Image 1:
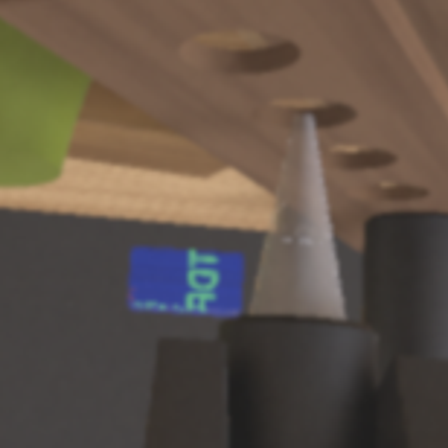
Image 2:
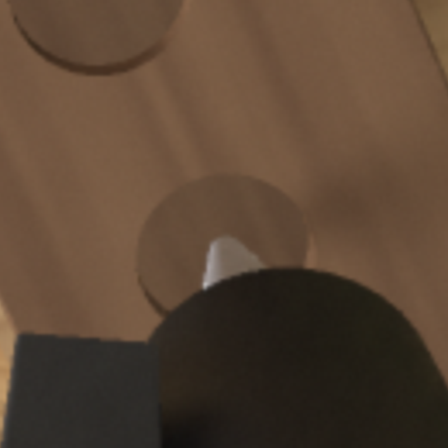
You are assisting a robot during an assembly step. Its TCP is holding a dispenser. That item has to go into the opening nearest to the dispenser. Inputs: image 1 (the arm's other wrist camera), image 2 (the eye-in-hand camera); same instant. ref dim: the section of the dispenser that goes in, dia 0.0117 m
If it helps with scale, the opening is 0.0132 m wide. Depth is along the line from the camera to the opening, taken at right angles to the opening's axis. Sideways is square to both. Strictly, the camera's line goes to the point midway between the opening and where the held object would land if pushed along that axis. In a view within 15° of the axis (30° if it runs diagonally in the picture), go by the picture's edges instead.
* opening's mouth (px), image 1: (304, 114)
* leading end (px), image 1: (303, 117)
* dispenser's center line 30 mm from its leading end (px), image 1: (295, 350)
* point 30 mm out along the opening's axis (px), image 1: (295, 348)
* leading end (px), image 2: (225, 250)
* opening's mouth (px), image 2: (225, 258)
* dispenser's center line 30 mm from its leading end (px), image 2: (287, 430)
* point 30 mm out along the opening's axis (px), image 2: (287, 432)
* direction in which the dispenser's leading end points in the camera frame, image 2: [0.07, -0.28, 0.96]
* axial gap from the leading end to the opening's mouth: 0.2 mm
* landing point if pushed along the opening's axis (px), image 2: (225, 250)
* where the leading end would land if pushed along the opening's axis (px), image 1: (303, 115)

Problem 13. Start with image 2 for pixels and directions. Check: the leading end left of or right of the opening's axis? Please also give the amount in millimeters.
right, 0.2 mm

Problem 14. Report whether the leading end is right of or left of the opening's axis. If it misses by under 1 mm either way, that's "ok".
ok

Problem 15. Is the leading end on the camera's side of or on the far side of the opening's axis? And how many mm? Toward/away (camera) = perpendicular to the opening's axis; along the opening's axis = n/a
camera's side, 0.6 mm
